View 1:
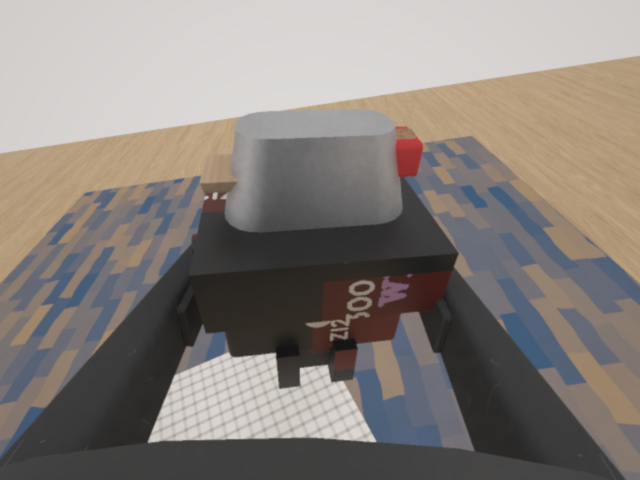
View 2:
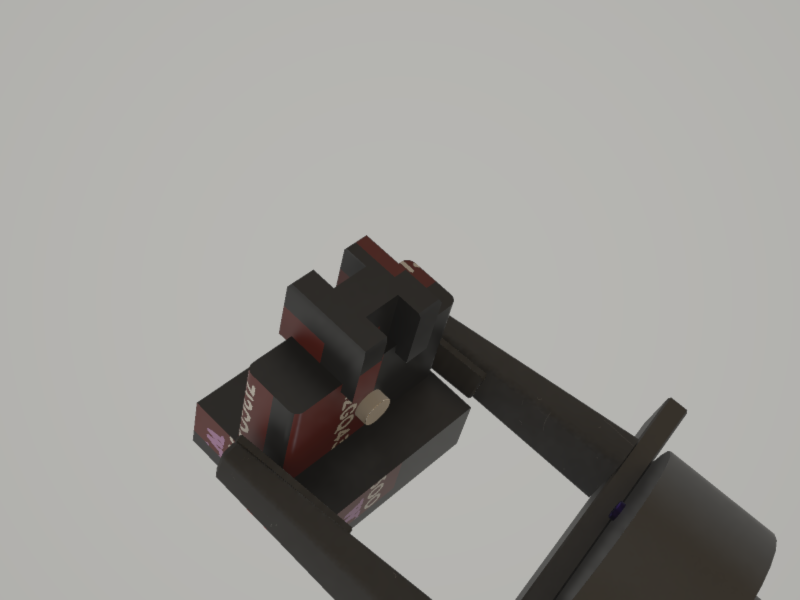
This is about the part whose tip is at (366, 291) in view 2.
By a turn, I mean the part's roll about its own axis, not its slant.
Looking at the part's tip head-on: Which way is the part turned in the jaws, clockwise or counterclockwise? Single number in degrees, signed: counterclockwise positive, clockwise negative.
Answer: -9

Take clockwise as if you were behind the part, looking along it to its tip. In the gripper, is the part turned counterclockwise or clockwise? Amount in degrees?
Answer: 9 degrees counterclockwise
